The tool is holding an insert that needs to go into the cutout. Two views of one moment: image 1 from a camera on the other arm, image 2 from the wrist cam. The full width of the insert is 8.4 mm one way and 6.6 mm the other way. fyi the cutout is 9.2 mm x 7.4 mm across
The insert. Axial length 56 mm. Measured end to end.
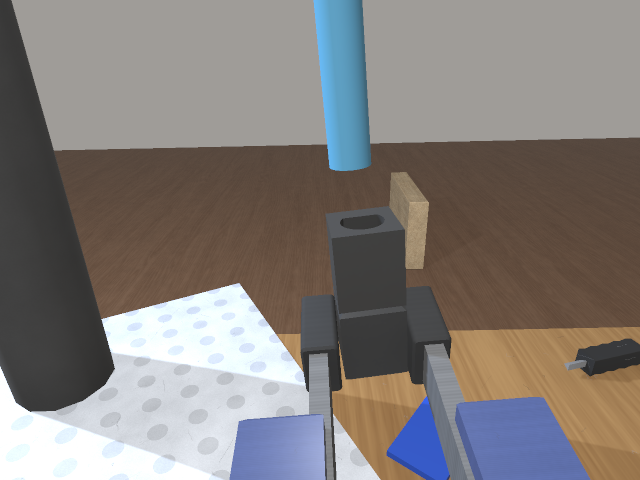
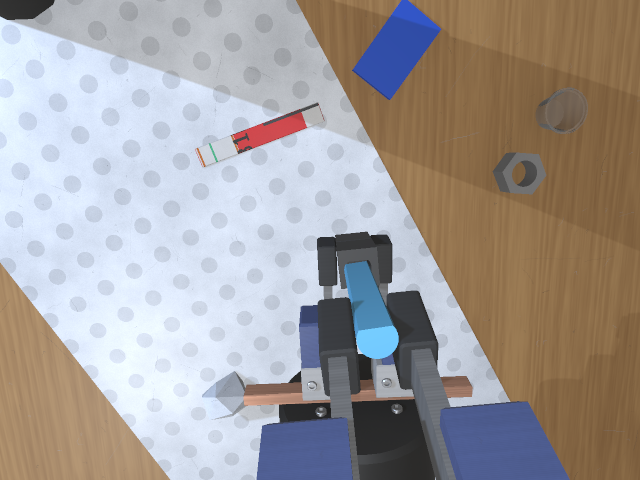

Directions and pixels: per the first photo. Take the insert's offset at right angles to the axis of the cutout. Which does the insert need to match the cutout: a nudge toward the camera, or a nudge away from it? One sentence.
It needs a nudge toward the camera.
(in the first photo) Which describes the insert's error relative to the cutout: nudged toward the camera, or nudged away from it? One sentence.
It's nudged away from the camera.
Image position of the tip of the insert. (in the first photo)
(350, 165)
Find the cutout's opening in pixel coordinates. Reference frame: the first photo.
(362, 220)
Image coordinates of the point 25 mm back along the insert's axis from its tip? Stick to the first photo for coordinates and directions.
(339, 26)
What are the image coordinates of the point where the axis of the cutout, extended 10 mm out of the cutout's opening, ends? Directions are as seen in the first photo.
(359, 173)
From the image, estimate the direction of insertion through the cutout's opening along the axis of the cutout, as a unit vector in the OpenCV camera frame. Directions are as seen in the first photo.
[0.10, 0.91, 0.40]
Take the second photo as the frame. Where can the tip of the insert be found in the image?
(356, 269)
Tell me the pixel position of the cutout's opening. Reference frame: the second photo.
(358, 268)
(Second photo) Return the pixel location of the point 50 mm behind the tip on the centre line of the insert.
(374, 328)
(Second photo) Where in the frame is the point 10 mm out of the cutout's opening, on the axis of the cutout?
(361, 275)
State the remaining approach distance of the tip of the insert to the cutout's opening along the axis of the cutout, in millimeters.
11.2 mm
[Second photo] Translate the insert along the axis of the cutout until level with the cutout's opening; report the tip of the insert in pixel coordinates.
(354, 261)
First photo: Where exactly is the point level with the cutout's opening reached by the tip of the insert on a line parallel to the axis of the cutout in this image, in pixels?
(354, 217)
